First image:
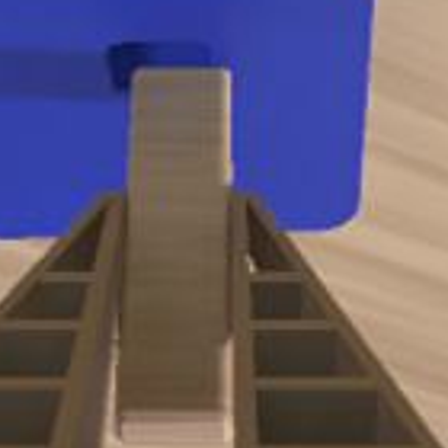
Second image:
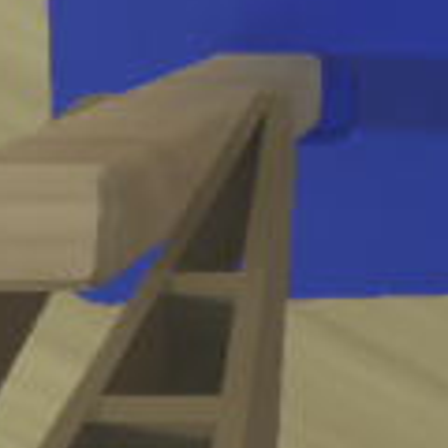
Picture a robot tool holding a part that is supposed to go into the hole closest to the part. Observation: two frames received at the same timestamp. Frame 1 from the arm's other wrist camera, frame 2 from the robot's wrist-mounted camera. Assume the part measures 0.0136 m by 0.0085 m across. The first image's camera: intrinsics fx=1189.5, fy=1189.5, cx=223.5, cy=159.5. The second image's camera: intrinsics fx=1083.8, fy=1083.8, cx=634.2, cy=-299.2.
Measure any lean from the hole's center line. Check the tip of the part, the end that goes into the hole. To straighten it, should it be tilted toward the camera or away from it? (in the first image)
Away from it
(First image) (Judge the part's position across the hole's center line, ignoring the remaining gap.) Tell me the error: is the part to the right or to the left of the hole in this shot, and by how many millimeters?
To the right, 4 millimeters
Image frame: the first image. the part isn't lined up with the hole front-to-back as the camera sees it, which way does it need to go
forward, toward the camera
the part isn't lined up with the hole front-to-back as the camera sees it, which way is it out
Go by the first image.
back, away from the camera
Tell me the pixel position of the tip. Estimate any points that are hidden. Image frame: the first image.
(182, 82)
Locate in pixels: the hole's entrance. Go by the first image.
(158, 68)
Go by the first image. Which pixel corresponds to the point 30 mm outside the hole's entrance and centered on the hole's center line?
(149, 223)
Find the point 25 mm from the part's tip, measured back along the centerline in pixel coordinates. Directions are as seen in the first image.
(178, 229)
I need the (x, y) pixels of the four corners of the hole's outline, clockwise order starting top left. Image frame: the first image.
(105, 45), (205, 42), (208, 90), (112, 93)
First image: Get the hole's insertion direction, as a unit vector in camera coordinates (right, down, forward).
[-0.01, -0.69, 0.72]
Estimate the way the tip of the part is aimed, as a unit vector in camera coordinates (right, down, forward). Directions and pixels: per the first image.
[0.00, -0.80, 0.60]
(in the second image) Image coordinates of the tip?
(266, 89)
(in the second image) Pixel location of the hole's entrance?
(296, 105)
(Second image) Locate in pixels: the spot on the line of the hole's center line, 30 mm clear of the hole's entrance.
(194, 224)
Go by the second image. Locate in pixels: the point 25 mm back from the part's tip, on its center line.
(179, 138)
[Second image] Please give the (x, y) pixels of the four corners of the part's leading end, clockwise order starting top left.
(219, 61), (316, 61), (313, 118), (215, 118)
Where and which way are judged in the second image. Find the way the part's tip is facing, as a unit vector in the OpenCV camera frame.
[0.00, 0.16, 0.99]
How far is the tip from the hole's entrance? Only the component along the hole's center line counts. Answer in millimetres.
1 mm
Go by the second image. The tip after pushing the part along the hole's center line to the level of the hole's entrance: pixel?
(268, 87)
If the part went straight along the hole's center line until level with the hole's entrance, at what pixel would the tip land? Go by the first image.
(182, 79)
